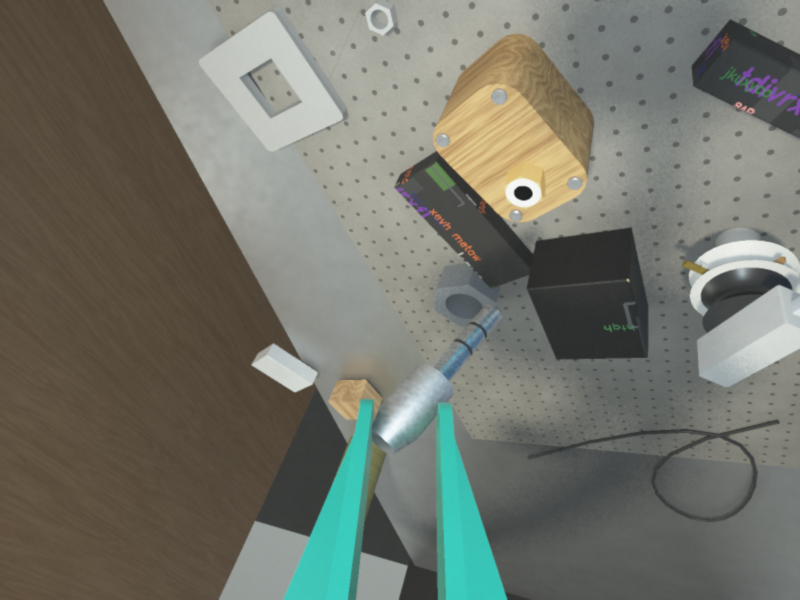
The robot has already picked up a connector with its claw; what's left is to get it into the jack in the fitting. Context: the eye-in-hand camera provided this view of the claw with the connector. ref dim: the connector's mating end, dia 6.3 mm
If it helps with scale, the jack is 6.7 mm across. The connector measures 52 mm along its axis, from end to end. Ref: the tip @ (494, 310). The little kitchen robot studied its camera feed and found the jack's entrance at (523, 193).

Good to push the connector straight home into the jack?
Not yet. Swing the connector's rear end 21.4 degrees right, pivoting on its tip. Shift the connector 5.4 mm closer to the camera. Then slide it straight in.
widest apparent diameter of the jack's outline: 20 px
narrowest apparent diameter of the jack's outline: 16 px
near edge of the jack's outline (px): (525, 185)
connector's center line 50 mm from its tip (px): (386, 436)
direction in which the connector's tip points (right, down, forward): [0.62, -0.61, 0.49]

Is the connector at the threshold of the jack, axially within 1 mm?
no
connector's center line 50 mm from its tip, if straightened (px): (455, 471)
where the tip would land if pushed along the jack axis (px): (520, 205)
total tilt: 21.4 degrees
